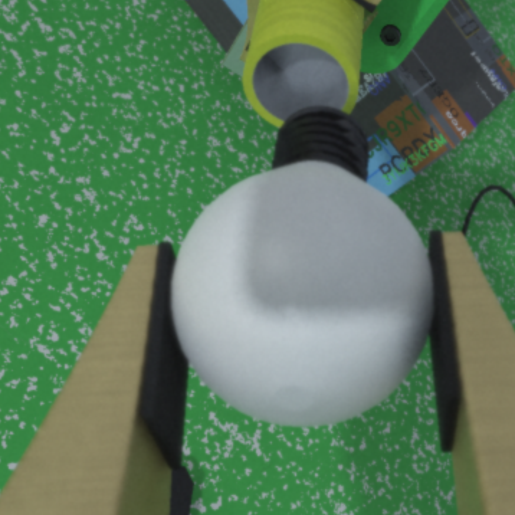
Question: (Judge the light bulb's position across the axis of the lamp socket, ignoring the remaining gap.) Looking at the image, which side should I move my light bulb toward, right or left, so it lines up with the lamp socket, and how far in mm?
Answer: Left, 4.6 mm
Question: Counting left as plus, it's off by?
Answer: -4.6 mm
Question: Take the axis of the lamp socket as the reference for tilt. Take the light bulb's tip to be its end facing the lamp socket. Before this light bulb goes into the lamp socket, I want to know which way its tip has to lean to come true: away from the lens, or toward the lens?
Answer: Toward the lens
